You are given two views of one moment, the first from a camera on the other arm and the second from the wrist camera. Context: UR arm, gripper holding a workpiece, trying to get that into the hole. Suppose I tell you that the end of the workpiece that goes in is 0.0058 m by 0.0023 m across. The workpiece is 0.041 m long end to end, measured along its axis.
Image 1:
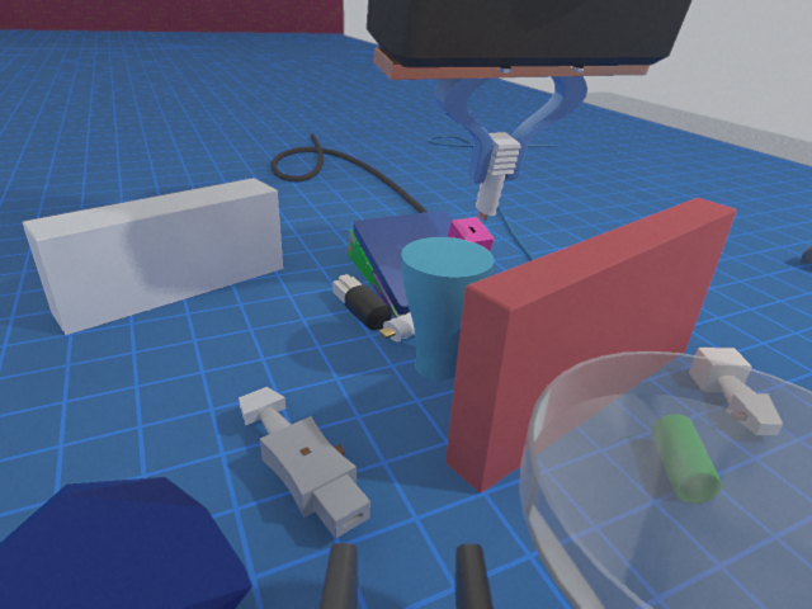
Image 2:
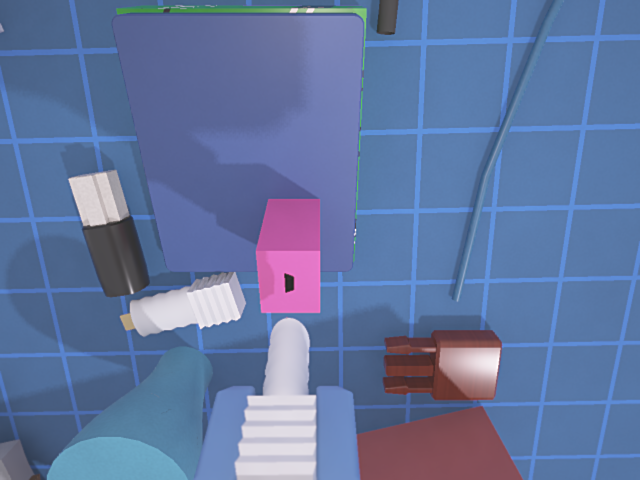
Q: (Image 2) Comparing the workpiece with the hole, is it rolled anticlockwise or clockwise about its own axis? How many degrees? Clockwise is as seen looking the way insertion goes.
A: 0°

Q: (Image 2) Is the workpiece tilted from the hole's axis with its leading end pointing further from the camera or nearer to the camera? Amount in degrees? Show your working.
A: If it were straight, the workpiece would be seen about 43° from end-on
It's seen about 38° from end-on
Its rear end leans 43 - 38 = 5° nearer to the camera, so its leading end points further from the camera
So: 5° further

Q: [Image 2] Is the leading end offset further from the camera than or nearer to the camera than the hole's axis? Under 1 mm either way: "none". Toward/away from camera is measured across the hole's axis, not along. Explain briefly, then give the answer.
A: Image 2: leading end at (291, 327), hole at (289, 283)
Image 1: leading end at (483, 218), hole at (472, 229)
Let g be the gap along the axis, d the offset away from image 2's camera, and s the offset to the right in image 2
s ≈ 1.4 mm
In image 2 it looks 10.1 mm out along the axis: 0.6 g + 0.8 d - 0.01 s = 10.1
In image 1 it looks 6.6 mm out along the axis: 0.83 g - 0.48 d + 0.28 s = 6.6
Solving: g = 10.3 mm, d = 4.9 mm
So: further
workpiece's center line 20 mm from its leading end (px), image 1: (492, 180)
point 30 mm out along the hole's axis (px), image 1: (486, 177)
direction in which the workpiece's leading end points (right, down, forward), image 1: [-0.12, 0.77, 0.63]
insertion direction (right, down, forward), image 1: [-0.14, 0.72, 0.68]
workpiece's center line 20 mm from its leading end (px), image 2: (285, 393)
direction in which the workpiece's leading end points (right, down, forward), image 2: [-0.01, -0.45, 0.89]
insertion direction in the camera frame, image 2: [0.00, -0.51, 0.86]
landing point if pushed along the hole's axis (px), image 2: (293, 299)
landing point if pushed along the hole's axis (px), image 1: (478, 235)

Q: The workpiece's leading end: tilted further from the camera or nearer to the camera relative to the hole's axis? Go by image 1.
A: nearer

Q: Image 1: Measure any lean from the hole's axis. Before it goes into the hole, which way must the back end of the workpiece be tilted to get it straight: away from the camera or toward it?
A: The back end must be tilted 4° toward the camera.
